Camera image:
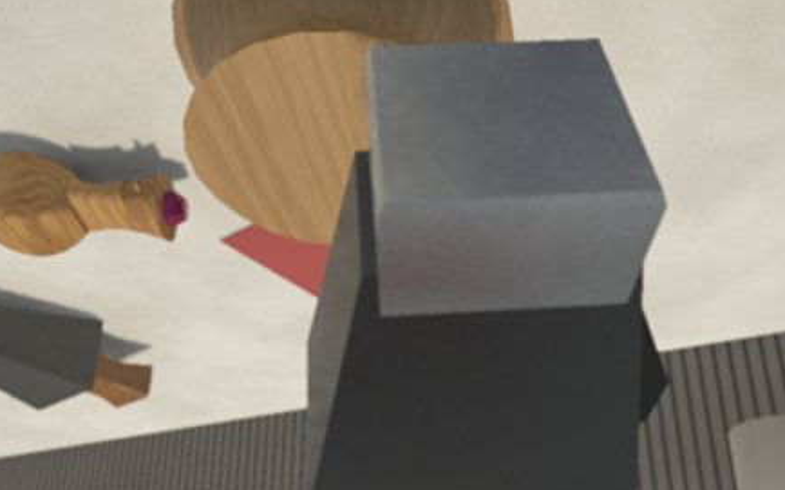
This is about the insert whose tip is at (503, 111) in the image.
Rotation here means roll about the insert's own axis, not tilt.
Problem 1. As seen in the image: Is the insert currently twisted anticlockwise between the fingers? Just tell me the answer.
Yes
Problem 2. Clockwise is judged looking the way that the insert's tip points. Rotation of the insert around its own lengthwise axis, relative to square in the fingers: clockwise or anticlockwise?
Clockwise
